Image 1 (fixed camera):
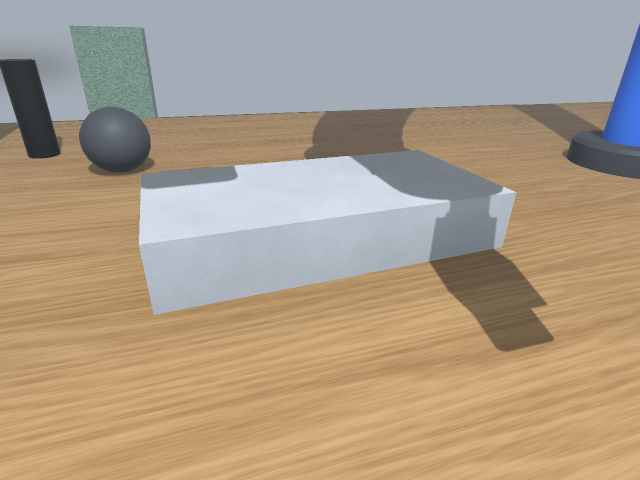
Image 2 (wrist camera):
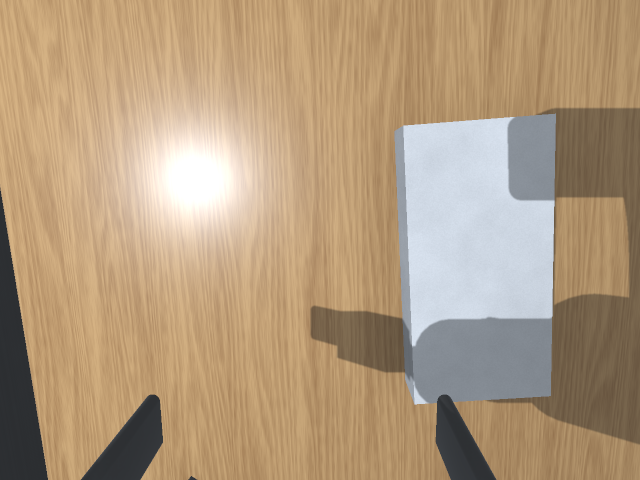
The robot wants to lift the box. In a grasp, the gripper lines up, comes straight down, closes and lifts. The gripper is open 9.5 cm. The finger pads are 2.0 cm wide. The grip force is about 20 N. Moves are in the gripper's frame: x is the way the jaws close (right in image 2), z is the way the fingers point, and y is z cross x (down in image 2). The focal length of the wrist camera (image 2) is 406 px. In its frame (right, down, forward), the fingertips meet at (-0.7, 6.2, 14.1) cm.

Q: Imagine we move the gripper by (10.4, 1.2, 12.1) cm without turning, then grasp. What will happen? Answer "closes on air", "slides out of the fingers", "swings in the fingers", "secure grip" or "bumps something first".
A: secure grip

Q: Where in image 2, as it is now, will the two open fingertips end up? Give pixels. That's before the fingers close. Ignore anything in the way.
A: (398, 323) and (547, 323)

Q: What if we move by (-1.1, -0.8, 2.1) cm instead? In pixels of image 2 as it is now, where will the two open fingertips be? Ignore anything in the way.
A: (155, 369) and (394, 369)

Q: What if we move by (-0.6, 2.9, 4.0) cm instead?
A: (188, 423) and (395, 423)

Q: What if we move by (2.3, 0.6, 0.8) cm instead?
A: (232, 421) and (490, 422)

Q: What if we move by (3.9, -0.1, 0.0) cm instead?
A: (273, 417) and (548, 418)
